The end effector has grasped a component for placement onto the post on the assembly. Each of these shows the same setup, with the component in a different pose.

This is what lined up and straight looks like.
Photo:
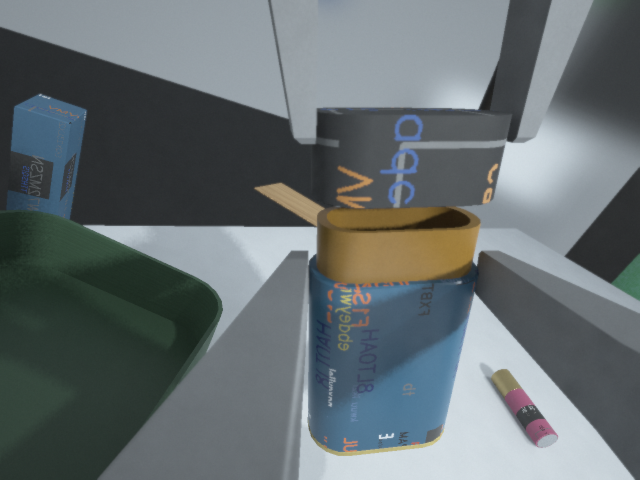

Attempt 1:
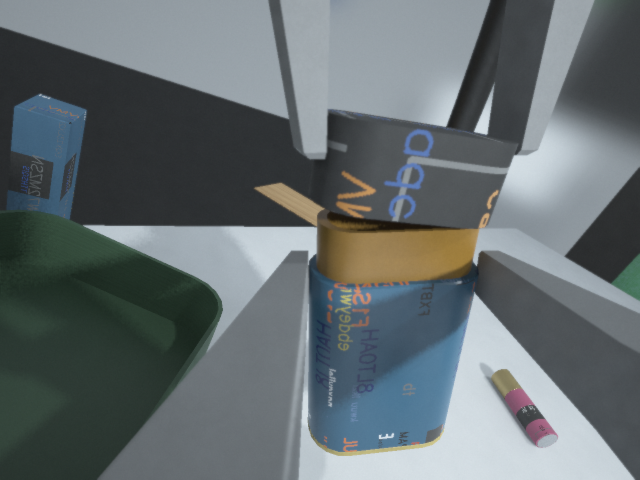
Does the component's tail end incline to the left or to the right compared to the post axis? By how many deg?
8° right
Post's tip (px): (397, 216)
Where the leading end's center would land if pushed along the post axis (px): (396, 220)
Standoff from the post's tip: 5 mm

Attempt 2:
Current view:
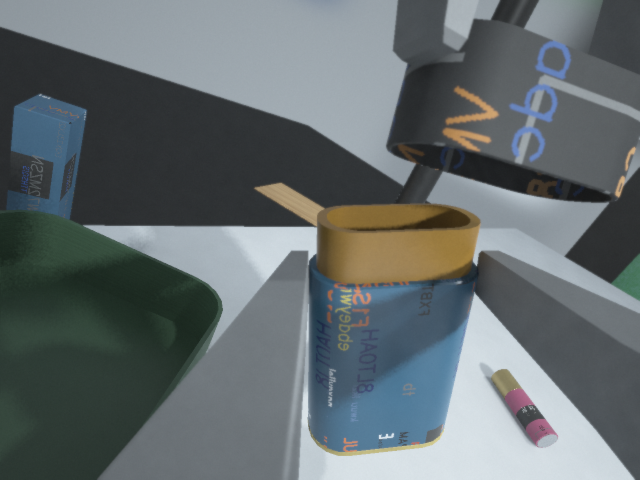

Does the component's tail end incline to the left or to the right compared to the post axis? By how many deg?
6° right
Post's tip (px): (397, 216)
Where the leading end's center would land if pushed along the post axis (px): (481, 246)
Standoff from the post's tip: 20 mm

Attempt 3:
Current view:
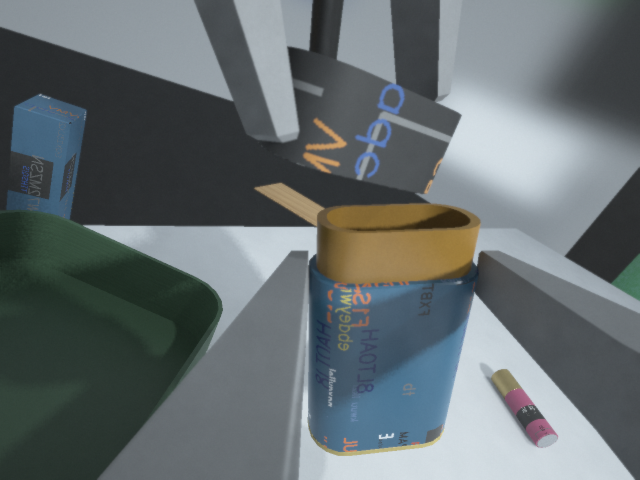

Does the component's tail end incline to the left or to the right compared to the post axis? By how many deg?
17° right
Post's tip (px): (397, 216)
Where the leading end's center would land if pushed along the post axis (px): (346, 217)
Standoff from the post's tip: 17 mm

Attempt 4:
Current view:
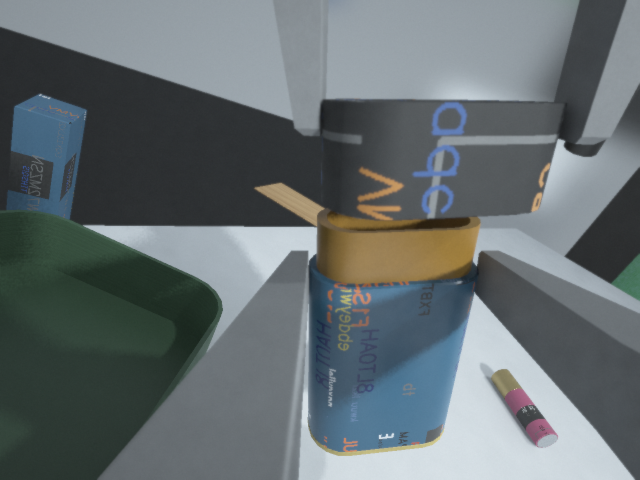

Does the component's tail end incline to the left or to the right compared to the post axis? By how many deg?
0°
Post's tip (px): (397, 216)
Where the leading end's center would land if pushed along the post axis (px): (422, 239)
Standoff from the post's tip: 12 mm
